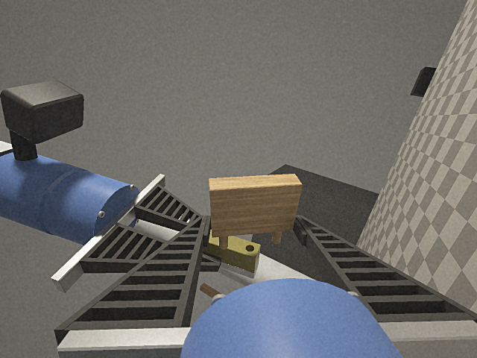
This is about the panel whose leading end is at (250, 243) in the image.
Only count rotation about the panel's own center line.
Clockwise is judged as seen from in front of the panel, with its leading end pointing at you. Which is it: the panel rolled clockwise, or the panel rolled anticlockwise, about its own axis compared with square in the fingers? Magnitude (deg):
Clockwise, 6°

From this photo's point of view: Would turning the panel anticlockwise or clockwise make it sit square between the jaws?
Clockwise
